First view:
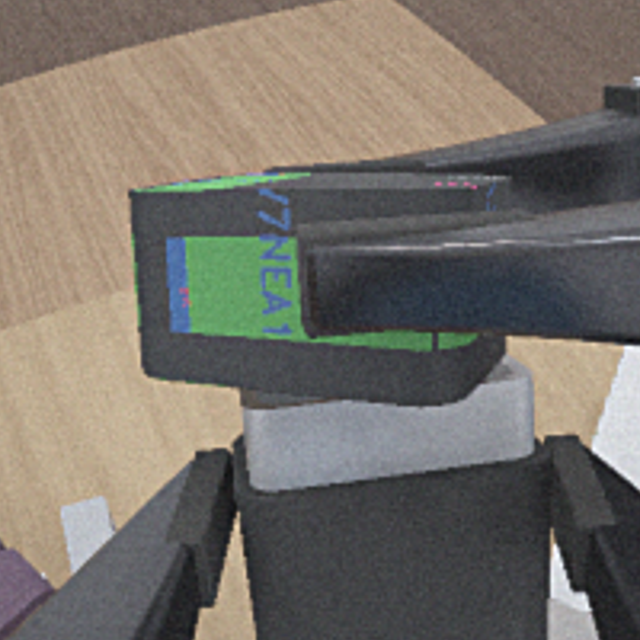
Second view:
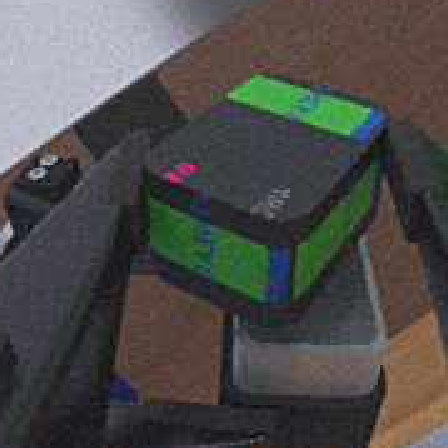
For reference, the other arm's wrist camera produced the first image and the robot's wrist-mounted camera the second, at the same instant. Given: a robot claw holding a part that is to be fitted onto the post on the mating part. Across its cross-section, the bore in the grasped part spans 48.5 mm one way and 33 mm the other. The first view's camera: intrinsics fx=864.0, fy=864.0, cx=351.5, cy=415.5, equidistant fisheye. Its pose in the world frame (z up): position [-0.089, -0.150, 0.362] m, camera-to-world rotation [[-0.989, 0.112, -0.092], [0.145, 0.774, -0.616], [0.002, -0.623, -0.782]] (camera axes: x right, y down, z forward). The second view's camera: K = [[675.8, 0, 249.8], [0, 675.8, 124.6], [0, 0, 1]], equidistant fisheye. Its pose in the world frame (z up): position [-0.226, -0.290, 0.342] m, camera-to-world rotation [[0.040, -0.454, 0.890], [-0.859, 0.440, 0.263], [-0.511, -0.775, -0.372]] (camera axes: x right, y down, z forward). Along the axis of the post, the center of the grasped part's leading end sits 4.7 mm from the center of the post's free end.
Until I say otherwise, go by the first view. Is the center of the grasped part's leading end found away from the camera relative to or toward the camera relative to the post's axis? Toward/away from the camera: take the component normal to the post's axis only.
toward
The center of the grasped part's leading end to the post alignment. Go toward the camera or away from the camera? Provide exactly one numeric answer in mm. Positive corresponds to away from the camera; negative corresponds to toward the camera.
9.6
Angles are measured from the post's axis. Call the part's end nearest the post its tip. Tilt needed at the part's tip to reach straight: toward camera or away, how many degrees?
Toward, 1.9°
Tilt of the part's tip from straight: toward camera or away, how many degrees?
Away, 1.9°
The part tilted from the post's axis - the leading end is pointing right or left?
left
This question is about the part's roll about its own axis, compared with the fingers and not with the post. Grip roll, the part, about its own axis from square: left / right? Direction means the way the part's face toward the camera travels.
left
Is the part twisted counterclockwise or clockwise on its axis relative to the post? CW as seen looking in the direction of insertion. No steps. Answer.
clockwise
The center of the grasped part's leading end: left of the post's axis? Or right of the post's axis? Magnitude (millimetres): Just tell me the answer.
left, 8.0 mm
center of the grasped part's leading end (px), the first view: (327, 360)
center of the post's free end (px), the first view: (377, 370)
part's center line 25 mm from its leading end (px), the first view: (323, 200)
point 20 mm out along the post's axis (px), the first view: (368, 253)
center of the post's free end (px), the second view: (307, 279)
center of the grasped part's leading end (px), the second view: (271, 237)
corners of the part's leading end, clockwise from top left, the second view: (139, 270), (260, 162), (385, 206), (285, 339)
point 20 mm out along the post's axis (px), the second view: (317, 207)
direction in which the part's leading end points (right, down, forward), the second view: [-0.03, 0.86, 0.50]
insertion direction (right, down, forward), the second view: [-0.07, 0.89, 0.46]
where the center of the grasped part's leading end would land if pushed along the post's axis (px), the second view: (269, 253)
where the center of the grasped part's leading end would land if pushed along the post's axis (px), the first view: (330, 389)
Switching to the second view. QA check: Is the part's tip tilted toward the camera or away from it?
The tip is tilted 3.4° away from the camera.
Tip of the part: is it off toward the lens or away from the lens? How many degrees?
Away from the lens, 3.4°
